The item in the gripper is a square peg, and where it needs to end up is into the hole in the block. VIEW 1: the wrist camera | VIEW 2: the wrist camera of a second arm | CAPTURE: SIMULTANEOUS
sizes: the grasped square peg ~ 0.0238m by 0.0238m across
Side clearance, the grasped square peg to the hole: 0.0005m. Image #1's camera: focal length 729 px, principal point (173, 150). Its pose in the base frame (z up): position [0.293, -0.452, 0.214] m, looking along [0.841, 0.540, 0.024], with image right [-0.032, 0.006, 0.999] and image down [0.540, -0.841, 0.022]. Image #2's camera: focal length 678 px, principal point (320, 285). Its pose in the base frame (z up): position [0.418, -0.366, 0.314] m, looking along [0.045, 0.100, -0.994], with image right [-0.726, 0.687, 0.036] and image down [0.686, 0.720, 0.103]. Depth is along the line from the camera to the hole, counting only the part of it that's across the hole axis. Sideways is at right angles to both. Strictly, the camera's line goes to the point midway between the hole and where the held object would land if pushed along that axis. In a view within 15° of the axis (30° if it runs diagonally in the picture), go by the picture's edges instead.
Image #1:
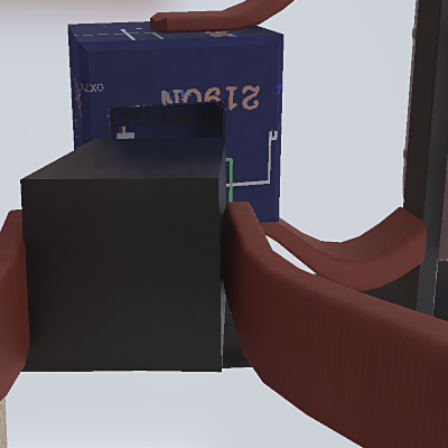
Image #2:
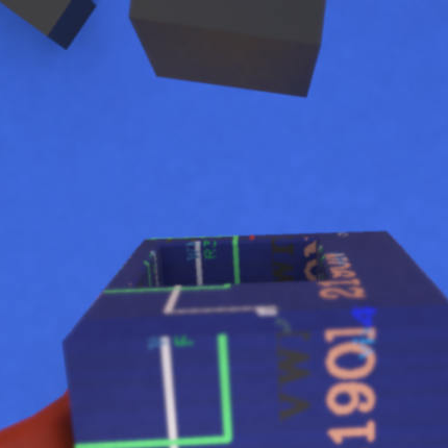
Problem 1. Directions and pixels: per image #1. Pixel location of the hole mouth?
(168, 161)
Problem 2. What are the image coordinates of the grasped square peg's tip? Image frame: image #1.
(161, 202)
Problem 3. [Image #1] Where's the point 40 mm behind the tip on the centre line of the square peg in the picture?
(128, 263)
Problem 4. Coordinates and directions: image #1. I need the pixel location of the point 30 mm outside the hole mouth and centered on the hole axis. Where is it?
(200, 207)
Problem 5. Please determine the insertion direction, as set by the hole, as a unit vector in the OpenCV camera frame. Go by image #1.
[-0.19, -0.26, 0.95]
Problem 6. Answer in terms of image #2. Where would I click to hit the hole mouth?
(235, 259)
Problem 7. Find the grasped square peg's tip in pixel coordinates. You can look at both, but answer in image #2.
(229, 62)
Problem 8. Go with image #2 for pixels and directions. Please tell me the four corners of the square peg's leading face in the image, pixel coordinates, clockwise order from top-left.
(128, 16), (321, 45), (306, 97), (156, 76)
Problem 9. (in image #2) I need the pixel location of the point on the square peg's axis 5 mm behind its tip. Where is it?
(233, 27)
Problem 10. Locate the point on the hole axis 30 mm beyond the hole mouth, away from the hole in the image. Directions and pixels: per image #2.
(224, 36)
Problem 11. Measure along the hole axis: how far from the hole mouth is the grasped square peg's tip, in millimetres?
26.9 mm
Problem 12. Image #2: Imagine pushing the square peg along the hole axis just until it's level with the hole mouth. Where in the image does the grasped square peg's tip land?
(238, 248)
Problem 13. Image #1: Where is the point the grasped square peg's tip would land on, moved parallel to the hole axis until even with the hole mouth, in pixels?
(139, 162)
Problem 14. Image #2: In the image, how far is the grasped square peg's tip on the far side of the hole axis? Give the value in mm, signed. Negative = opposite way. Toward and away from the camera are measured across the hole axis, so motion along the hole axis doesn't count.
6.6
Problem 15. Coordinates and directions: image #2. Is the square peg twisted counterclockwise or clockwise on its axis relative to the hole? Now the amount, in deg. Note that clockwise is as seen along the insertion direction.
0°
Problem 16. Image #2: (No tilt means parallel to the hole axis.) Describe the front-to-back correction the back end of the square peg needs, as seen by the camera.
Leaning toward the camera
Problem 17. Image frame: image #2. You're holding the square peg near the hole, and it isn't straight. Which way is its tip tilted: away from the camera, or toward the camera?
toward
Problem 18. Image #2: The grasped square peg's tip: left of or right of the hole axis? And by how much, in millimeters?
right, 0.6 mm
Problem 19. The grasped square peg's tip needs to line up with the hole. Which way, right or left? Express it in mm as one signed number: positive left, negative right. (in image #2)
0.6
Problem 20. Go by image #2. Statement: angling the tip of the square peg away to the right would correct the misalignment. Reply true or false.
true
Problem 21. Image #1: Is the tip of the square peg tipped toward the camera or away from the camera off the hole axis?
away
